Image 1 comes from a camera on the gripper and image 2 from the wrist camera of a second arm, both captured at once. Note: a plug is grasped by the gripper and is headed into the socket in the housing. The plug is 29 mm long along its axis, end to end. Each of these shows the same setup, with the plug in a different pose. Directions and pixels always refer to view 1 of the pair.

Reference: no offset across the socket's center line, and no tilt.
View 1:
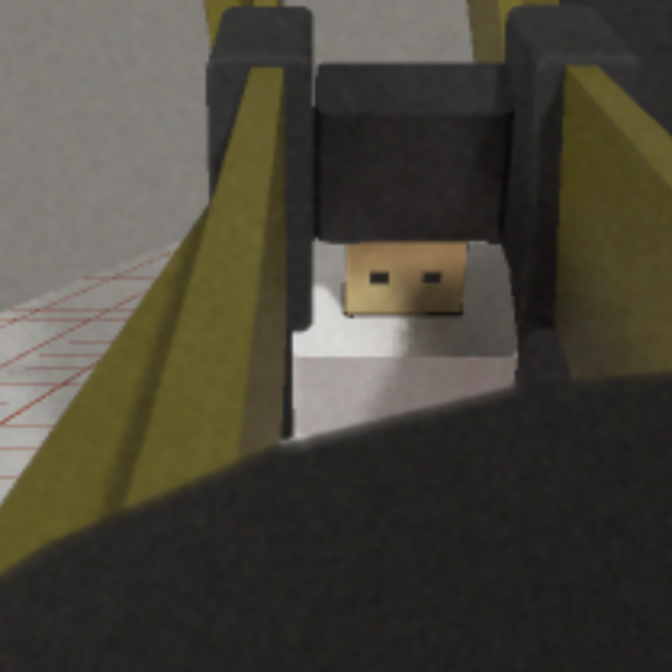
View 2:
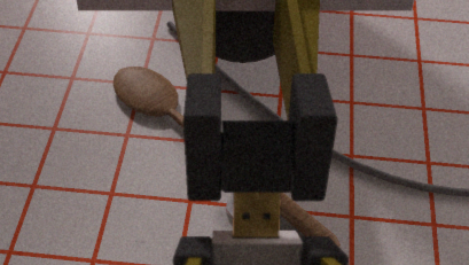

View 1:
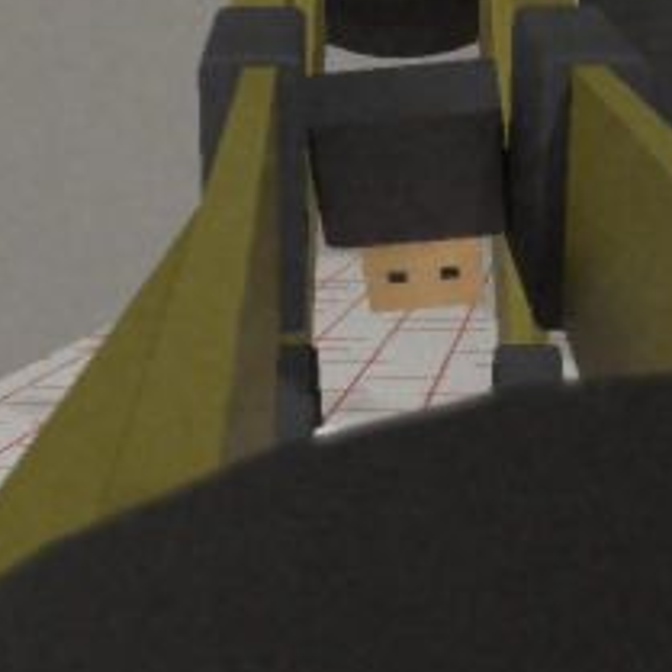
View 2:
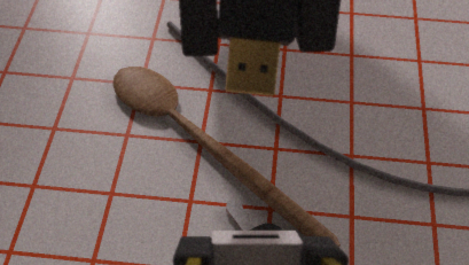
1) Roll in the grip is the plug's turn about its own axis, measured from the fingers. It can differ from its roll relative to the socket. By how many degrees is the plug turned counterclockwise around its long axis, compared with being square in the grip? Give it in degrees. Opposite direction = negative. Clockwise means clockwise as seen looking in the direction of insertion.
0

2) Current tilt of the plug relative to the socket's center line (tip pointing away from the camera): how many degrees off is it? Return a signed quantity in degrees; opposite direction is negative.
2

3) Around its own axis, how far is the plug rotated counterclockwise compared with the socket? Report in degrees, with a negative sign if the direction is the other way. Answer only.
2

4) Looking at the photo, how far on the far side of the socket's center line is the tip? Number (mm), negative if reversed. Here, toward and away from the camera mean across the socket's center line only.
-0.7

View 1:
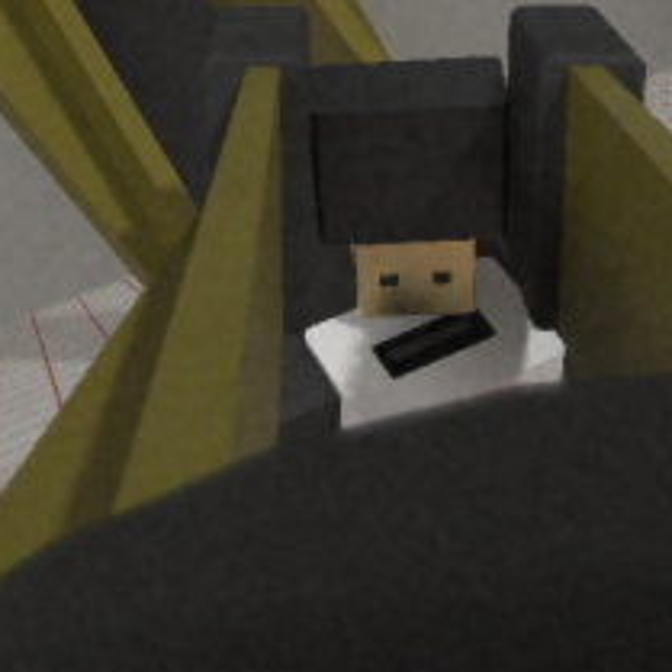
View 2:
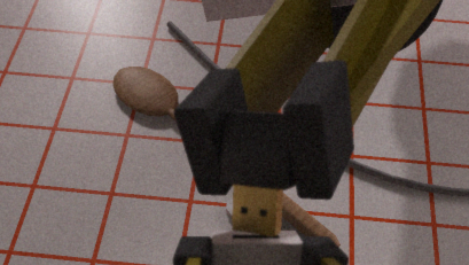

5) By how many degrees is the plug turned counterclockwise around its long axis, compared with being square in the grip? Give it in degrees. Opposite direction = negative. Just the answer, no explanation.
0

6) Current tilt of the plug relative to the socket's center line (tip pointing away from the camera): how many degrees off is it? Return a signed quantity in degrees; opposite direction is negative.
-1

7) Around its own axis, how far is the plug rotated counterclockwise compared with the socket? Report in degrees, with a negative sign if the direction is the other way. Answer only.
-27

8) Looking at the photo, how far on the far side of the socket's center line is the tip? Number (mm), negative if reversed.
3.5

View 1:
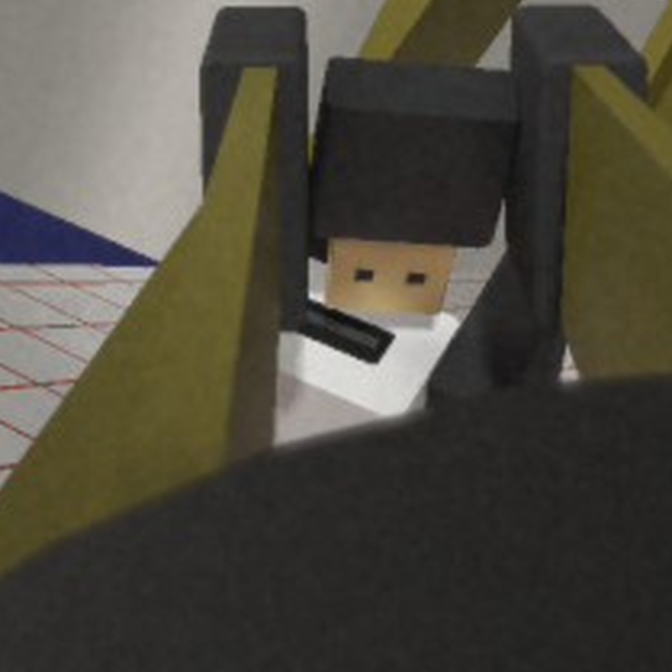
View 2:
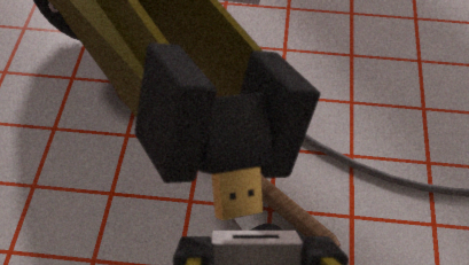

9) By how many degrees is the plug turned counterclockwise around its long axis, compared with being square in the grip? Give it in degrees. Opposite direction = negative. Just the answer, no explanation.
0

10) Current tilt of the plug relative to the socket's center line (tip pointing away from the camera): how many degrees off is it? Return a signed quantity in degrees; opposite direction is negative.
0

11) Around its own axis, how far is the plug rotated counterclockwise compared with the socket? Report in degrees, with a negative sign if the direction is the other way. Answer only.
28

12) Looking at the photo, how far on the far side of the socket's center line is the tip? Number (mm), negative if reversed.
-0.3
